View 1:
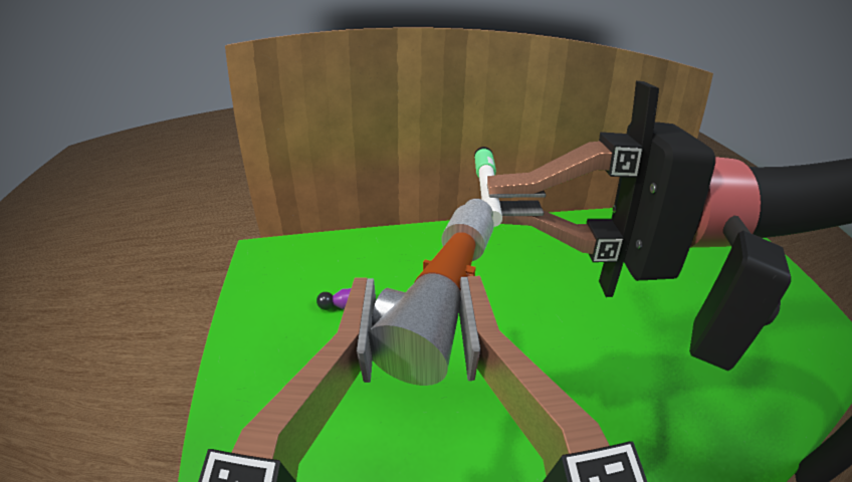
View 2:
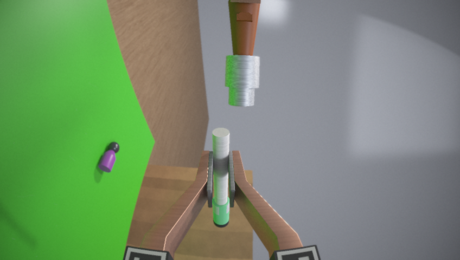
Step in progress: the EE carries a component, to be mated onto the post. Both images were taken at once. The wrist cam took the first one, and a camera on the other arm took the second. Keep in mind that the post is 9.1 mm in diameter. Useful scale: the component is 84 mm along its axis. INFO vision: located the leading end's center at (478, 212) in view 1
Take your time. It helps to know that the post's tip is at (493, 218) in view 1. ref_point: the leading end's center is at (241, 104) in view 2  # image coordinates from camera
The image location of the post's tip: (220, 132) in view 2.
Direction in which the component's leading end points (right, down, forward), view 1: [0.34, -0.53, 0.78]
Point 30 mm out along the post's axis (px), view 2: (221, 77)
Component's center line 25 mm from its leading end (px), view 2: (242, 57)
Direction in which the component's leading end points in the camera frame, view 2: [-0.03, 0.96, 0.29]
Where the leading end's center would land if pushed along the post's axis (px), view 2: (239, 124)
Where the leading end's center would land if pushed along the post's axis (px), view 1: (477, 199)

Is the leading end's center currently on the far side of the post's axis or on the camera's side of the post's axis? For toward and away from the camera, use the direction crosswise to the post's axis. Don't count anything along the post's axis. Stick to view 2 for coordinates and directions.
Far side

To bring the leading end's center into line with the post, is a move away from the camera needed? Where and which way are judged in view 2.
No

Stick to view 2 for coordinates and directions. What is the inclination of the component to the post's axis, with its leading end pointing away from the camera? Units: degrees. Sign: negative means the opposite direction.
-15.4

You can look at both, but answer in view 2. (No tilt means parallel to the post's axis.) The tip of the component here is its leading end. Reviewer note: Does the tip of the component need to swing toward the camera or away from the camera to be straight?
The tip needs to swing 15.4° away from the camera.

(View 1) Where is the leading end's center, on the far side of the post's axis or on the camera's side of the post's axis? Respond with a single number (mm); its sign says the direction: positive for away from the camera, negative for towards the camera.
-11.6
